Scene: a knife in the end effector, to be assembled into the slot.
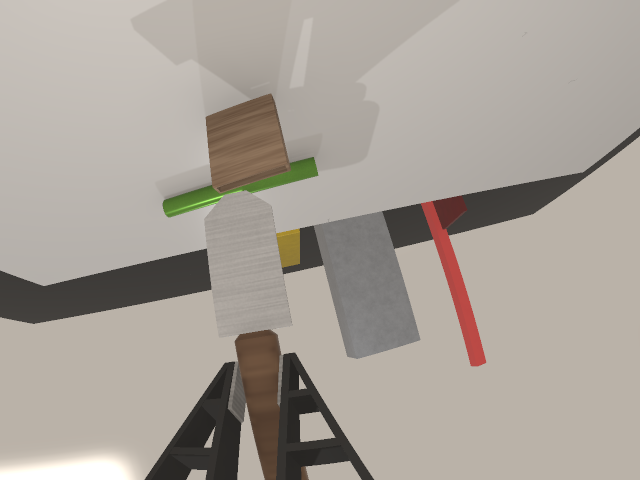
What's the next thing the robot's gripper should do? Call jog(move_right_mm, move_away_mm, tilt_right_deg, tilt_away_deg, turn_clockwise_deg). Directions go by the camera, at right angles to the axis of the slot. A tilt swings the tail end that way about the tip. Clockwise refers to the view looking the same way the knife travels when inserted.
jog(7.1, 1.8, 2, -2, -8)

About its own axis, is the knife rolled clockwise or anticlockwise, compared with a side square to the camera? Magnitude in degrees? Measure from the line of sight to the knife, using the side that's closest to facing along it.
11° anticlockwise

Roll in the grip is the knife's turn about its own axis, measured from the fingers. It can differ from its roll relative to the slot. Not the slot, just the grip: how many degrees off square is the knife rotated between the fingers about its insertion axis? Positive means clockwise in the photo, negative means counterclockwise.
8°

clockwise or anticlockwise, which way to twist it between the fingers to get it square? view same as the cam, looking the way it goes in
anticlockwise
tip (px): (235, 193)
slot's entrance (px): (251, 179)
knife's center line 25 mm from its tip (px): (243, 257)
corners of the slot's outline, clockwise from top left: (216, 187), (285, 165), (287, 170), (220, 192)
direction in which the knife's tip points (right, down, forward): [-0.19, -0.94, 0.27]
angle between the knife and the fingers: 43°
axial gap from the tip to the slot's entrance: 5.7 mm
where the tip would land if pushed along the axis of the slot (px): (233, 179)
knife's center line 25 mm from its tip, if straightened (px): (246, 256)
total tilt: 3°
